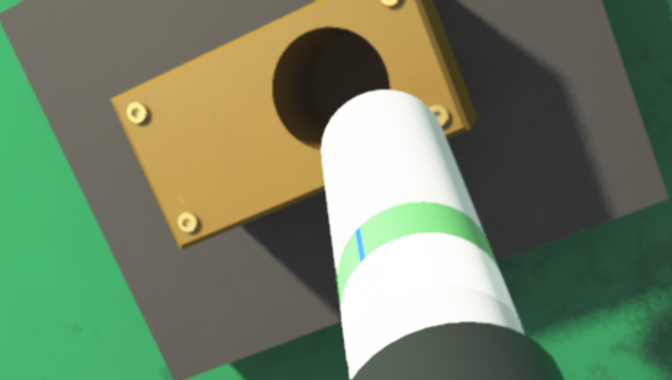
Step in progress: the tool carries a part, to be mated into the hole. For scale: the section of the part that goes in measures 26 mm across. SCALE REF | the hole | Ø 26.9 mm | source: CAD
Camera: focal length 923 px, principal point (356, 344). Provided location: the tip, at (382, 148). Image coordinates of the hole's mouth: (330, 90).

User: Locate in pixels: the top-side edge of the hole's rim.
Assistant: (329, 26)

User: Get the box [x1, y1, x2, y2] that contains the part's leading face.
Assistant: [327, 95, 437, 197]

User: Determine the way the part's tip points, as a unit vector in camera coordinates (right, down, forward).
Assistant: [-0.08, -0.58, 0.81]

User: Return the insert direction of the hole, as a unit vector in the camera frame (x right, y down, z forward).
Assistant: [0.16, -0.30, 0.94]

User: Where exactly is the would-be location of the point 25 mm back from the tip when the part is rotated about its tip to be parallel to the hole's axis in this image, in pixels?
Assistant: (365, 161)

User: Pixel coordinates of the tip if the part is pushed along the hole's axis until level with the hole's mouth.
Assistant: (390, 142)

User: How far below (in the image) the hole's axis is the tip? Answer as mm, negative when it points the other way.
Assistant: 11.3

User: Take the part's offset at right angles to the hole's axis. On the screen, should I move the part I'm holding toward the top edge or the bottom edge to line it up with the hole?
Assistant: top

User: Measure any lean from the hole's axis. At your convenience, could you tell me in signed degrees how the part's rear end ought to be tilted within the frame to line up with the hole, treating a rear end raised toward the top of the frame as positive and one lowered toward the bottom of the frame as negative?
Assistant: +18.4°
